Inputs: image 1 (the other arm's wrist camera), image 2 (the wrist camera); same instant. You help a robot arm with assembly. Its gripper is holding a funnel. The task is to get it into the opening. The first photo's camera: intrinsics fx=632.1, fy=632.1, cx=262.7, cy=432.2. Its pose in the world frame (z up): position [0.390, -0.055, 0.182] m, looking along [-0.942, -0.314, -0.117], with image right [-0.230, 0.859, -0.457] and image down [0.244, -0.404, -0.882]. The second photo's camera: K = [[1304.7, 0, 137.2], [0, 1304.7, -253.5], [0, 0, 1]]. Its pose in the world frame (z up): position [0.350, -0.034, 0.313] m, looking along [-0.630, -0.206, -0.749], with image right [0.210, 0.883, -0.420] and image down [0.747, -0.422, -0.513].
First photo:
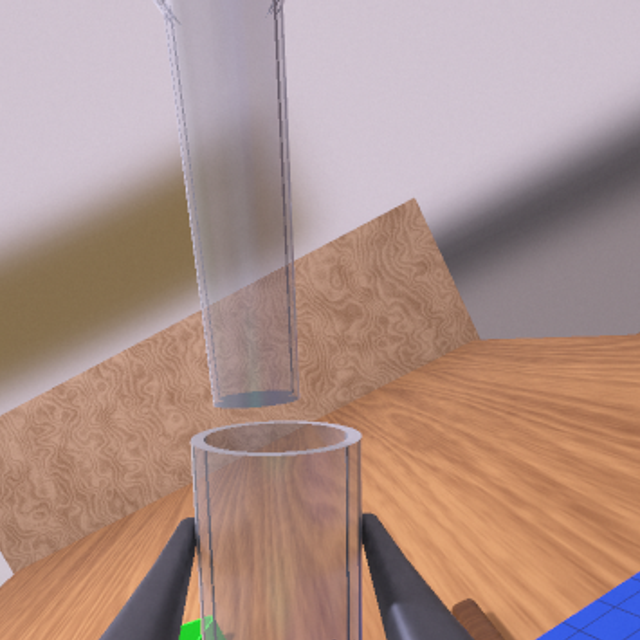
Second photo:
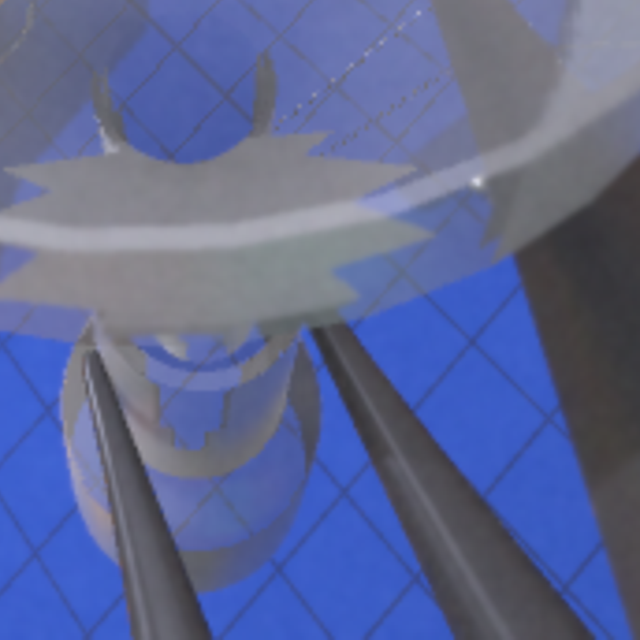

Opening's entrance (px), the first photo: (275, 436)
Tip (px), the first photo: (256, 401)
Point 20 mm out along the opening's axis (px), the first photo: (271, 294)
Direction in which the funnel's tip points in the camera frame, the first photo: [0.08, 0.98, 0.18]
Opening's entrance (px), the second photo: (199, 274)
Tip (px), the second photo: (200, 304)
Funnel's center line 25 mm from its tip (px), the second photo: (193, 207)
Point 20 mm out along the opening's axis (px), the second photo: (204, 198)
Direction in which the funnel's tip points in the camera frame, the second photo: [0.06, 0.67, 0.74]
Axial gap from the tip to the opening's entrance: 6 mm
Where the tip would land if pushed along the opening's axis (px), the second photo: (199, 324)
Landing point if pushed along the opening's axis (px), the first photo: (258, 443)
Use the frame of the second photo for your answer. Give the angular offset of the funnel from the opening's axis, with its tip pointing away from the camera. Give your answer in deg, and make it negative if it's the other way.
0.6
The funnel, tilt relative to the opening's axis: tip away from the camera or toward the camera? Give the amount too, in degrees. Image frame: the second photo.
Away, 0.6°
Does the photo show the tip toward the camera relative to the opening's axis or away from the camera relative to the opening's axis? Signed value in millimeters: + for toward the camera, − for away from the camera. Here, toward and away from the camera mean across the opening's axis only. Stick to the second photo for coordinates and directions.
5
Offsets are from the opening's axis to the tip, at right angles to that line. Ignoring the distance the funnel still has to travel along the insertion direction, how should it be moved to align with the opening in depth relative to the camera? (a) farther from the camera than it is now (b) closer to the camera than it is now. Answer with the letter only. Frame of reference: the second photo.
a
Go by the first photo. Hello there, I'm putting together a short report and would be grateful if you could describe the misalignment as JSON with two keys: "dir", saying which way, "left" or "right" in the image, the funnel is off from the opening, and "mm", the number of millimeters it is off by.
{"dir": "left", "mm": 3}
